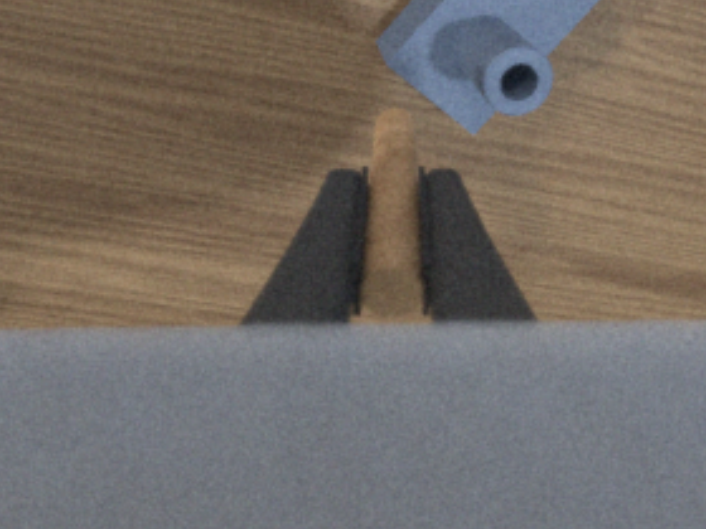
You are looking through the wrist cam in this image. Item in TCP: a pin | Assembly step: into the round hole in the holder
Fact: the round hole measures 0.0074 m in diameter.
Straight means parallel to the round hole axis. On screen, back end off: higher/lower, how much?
Lower, 2°
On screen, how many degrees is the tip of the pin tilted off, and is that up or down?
2°, up
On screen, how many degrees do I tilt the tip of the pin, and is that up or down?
2°, down
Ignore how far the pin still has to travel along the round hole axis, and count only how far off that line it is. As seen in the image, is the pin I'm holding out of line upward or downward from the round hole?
downward
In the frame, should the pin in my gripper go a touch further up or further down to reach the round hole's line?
up
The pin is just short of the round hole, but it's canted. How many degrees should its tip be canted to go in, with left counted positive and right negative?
+9°
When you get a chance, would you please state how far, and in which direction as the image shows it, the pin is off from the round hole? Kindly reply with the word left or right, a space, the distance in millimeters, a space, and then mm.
left 23.8 mm
